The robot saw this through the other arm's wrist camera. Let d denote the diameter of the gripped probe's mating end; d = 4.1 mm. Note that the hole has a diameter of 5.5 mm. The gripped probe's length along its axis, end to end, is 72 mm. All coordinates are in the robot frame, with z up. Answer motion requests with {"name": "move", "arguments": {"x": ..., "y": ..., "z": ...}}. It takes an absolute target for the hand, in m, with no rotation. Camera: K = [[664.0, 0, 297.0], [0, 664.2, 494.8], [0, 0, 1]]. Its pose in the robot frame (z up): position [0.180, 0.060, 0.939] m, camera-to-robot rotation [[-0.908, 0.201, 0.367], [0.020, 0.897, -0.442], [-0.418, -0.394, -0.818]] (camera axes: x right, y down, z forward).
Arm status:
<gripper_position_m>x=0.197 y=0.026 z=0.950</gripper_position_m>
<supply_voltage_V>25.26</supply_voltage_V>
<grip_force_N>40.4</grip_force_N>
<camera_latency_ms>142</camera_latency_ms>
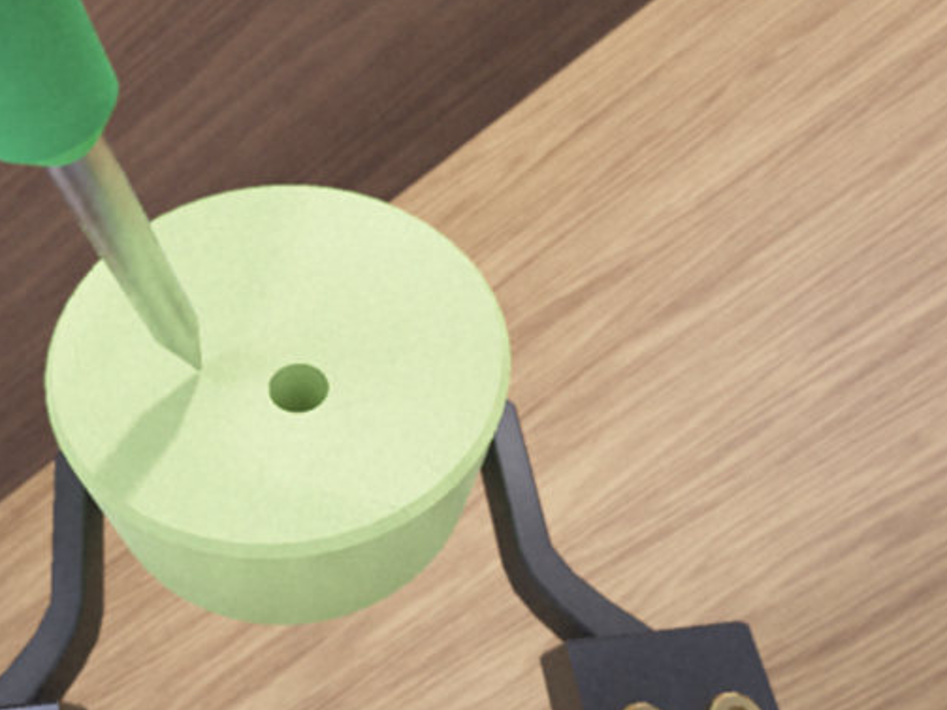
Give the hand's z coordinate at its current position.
0.950
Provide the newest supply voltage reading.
25.26 V
